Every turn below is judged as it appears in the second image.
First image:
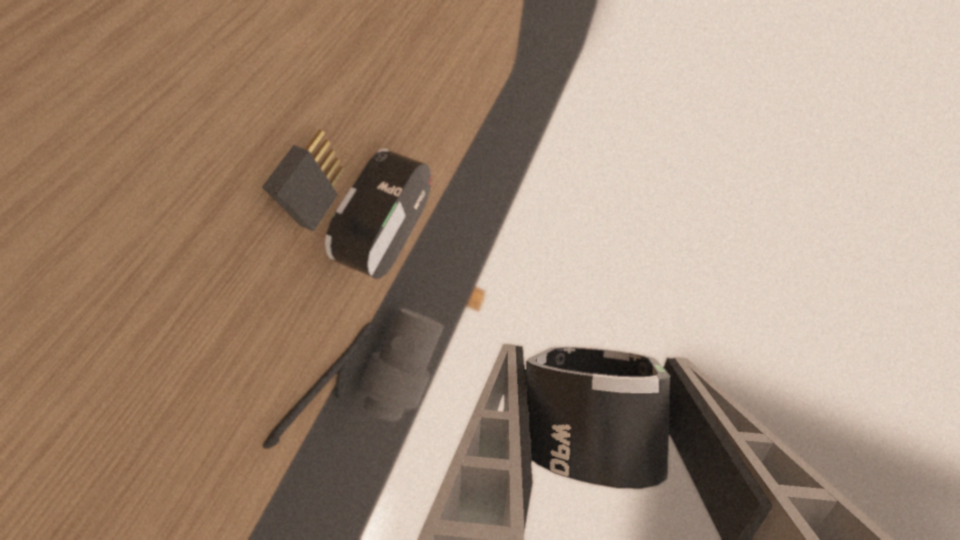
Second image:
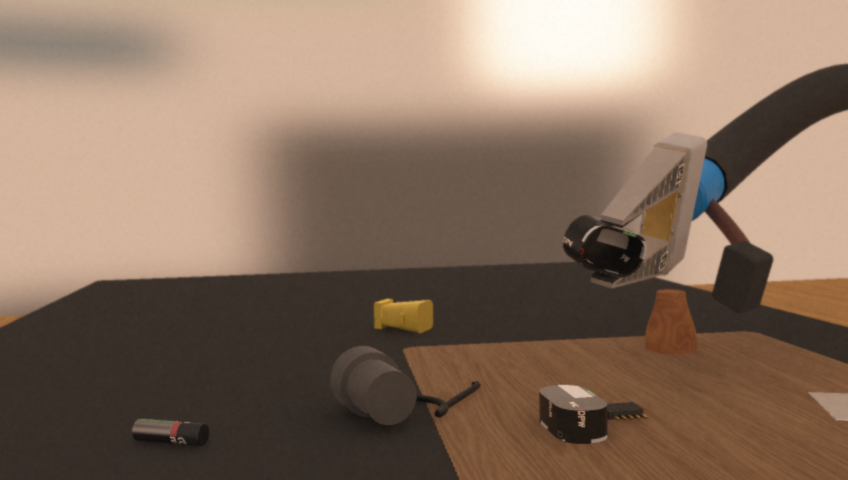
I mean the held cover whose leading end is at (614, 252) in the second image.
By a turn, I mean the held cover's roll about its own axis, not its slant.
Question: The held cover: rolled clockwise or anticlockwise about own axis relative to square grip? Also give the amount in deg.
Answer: 20° clockwise
